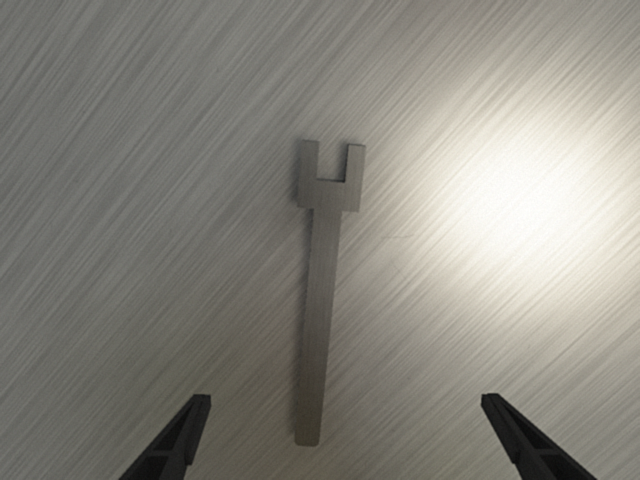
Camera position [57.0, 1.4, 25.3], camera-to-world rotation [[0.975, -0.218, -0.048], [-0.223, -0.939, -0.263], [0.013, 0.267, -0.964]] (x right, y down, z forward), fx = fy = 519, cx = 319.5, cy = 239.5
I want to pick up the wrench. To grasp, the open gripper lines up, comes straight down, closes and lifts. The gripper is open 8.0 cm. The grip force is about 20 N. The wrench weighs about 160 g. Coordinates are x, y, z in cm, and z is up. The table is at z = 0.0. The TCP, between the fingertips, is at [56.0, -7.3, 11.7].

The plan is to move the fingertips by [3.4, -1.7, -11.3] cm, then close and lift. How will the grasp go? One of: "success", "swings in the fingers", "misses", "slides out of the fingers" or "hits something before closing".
hits something before closing
